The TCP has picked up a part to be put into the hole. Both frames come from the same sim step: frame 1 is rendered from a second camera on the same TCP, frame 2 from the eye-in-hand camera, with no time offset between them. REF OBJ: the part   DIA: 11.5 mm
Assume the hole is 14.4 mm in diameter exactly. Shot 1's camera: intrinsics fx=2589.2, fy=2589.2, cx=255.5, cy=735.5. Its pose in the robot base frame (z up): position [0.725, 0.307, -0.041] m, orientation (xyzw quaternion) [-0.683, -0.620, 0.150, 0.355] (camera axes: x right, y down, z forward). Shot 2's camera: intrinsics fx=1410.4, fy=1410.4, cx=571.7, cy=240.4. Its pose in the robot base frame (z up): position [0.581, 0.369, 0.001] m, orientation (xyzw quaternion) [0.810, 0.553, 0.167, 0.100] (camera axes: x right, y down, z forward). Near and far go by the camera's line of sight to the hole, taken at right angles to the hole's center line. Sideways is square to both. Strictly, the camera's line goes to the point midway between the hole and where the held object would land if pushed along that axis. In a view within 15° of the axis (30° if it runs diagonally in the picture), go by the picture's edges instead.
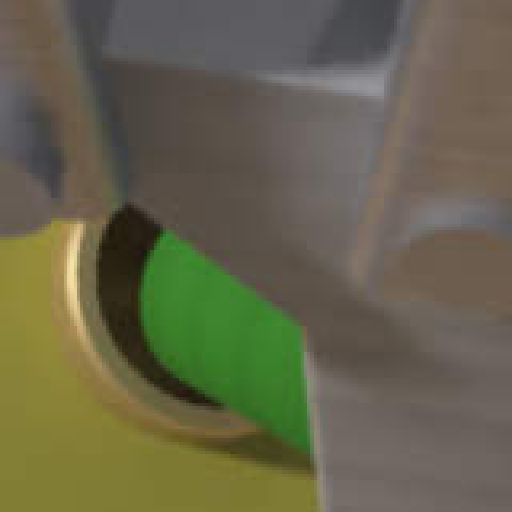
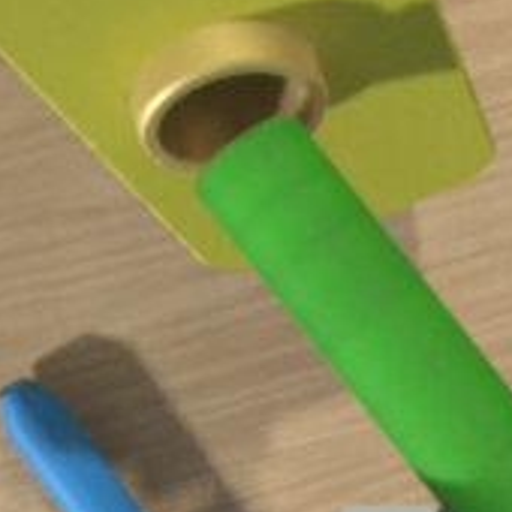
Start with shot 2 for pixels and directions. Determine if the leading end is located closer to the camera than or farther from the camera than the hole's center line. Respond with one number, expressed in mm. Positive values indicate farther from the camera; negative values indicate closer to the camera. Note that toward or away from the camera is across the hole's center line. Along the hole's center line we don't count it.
0.7
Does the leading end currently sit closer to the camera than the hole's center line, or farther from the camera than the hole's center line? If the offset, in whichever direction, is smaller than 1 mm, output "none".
none
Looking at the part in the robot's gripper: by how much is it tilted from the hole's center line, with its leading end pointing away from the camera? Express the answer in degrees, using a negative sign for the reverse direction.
-20.7
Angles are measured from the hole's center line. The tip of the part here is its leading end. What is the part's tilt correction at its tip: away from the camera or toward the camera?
The tip needs 20.7° away from the camera.
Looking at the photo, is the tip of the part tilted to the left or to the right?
To the left.
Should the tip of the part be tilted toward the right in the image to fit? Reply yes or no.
yes
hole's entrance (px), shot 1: (218, 282)
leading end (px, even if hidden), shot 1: (223, 284)
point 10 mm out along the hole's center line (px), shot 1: (272, 251)
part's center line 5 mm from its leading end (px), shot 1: (270, 309)
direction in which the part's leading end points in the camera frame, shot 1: [-0.53, -0.40, 0.75]
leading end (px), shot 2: (241, 149)
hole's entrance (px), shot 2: (236, 121)
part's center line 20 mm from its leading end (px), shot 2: (376, 321)
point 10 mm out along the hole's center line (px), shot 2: (264, 212)
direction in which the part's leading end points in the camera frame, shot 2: [-0.62, -0.78, 0.01]
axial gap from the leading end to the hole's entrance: 2.6 mm
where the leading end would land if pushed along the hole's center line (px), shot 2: (234, 126)
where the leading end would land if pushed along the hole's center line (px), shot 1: (210, 291)
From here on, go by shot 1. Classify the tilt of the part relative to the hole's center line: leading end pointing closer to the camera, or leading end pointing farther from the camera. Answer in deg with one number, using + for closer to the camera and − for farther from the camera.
2.1
